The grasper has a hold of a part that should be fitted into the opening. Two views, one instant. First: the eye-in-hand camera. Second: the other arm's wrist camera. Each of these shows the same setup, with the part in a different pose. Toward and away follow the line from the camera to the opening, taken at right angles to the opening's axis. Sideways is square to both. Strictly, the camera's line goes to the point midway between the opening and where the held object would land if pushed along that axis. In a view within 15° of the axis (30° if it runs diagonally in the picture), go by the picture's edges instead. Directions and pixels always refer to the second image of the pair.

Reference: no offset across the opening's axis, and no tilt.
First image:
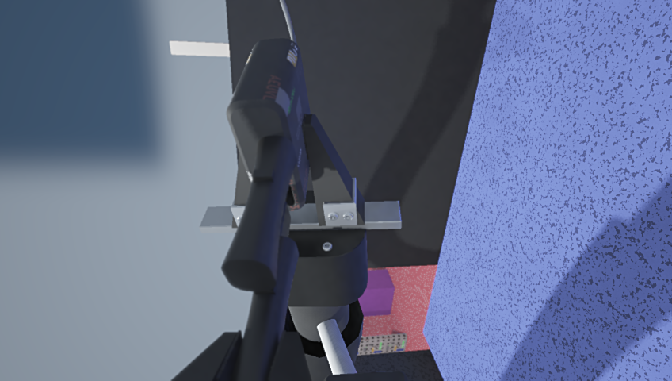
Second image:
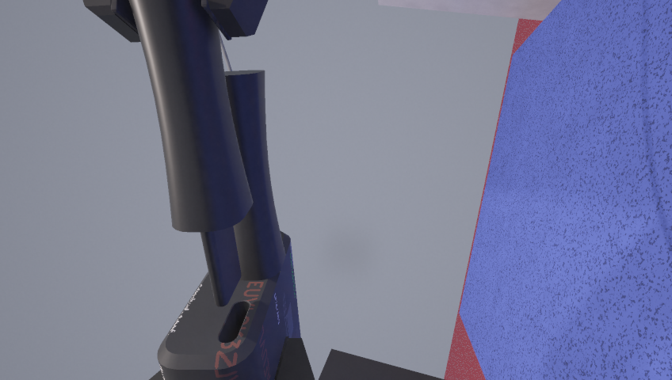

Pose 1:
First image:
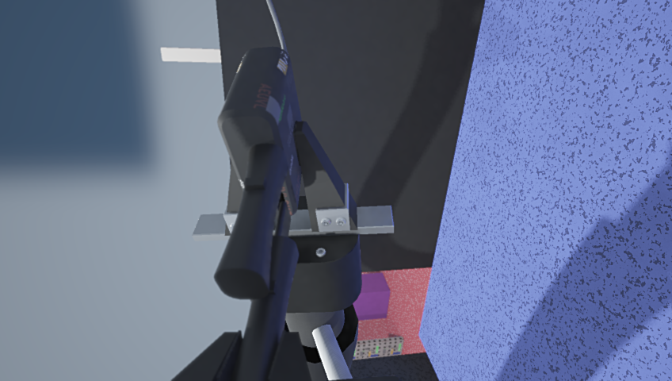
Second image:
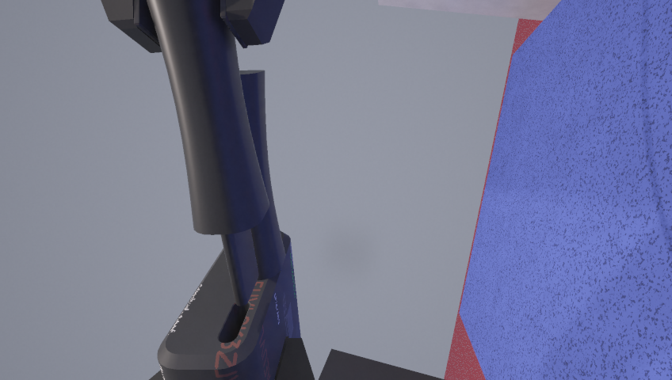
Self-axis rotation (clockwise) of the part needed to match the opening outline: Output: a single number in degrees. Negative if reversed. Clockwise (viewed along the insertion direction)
0
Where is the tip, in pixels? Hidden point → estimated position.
(248, 289)

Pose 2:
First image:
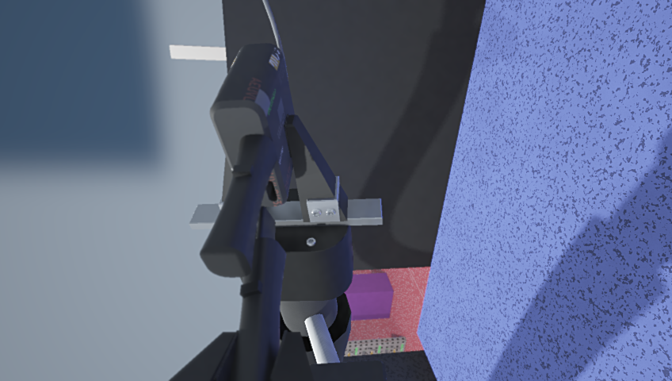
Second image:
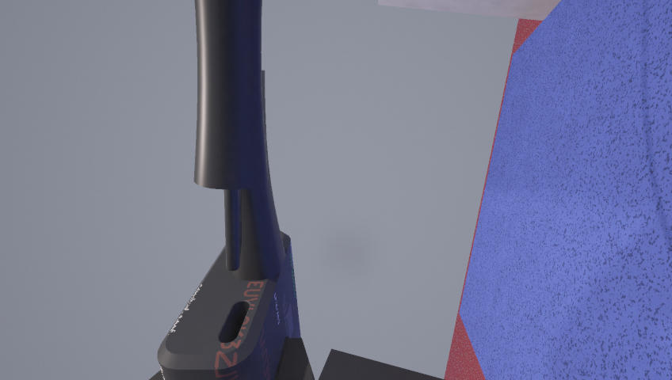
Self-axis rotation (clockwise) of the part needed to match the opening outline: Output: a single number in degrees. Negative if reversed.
14
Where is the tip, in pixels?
(234, 256)

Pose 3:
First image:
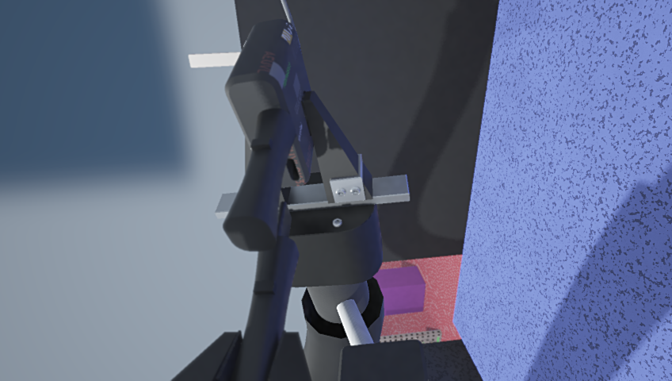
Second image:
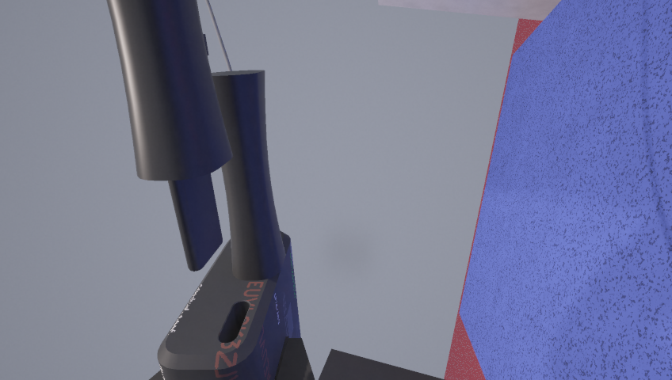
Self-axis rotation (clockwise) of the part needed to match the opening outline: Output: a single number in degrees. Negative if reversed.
-3
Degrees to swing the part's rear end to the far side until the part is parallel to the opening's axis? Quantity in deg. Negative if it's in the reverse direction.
0
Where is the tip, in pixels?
(207, 254)

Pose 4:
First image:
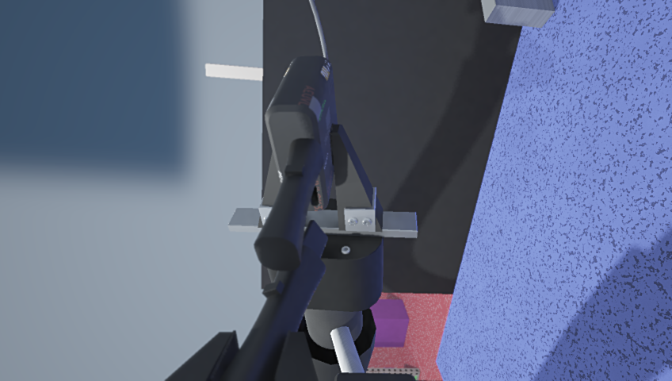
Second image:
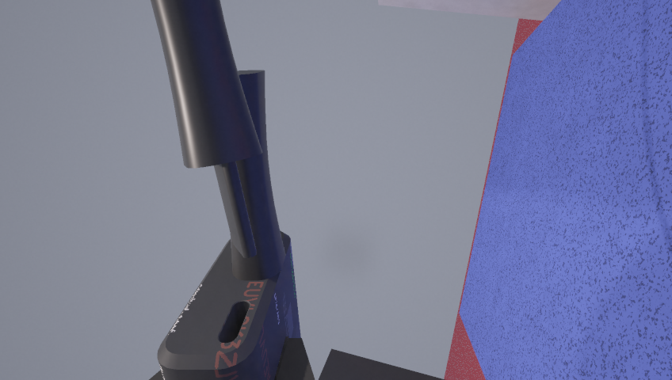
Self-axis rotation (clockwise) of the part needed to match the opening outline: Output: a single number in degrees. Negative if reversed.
32
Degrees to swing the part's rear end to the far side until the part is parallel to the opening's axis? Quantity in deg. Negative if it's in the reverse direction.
-9
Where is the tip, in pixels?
(244, 248)
